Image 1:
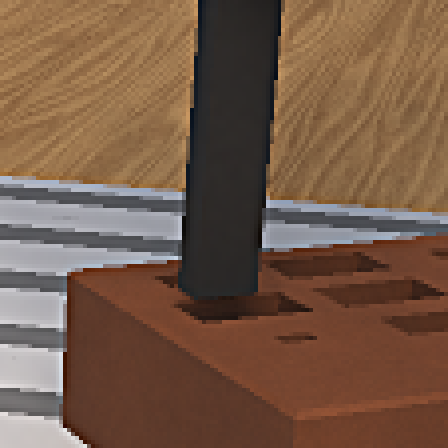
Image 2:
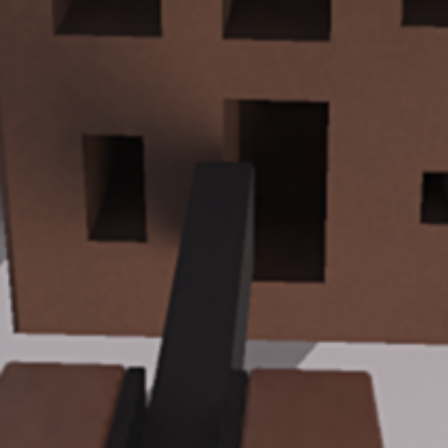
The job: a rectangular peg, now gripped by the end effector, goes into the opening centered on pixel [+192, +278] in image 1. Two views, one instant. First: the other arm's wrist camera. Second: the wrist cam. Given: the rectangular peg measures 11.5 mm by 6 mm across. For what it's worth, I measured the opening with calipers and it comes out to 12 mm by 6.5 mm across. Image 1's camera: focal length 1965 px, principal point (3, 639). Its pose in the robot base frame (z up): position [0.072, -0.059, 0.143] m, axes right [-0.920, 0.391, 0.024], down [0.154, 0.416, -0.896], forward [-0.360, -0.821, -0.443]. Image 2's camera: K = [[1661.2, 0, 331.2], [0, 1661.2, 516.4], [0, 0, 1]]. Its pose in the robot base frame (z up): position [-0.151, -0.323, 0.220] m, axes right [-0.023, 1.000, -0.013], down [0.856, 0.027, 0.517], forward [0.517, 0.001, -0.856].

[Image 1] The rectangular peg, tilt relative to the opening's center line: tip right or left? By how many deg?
left, 1°
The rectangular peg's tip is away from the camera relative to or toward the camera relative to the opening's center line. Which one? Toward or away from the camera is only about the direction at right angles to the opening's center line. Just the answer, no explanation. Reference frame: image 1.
toward
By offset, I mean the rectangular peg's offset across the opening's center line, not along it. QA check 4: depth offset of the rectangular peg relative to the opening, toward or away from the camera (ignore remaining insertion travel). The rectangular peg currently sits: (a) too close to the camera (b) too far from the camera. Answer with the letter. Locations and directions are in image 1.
a
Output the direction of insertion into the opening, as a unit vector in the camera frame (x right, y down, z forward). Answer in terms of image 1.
[-0.02, 0.90, 0.44]
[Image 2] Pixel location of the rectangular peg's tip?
(225, 213)
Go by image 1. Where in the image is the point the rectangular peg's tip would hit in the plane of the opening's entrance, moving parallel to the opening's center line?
(216, 299)
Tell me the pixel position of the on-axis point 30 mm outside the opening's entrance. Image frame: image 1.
(204, 98)
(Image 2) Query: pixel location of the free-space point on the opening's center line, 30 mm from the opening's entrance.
(74, 303)
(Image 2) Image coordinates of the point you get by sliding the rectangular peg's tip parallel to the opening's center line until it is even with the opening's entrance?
(226, 209)
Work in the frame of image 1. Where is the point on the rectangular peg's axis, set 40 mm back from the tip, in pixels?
(238, 39)
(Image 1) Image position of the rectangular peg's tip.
(217, 290)
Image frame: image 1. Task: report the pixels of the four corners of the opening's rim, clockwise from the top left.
(152, 276), (214, 270), (233, 280), (170, 287)
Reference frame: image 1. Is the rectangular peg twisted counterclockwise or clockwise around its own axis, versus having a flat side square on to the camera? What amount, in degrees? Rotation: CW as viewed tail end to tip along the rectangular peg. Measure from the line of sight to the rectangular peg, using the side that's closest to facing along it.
counterclockwise, 30°
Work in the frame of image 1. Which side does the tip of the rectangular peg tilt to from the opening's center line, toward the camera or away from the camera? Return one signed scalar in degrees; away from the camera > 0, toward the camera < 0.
1
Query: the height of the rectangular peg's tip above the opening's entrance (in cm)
0.14 cm
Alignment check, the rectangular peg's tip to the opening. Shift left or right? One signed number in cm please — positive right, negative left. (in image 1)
-0.42
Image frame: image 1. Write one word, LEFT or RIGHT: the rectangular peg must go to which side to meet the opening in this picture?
LEFT
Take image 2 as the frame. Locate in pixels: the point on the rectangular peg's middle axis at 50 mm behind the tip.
(194, 435)
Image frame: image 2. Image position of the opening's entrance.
(114, 189)
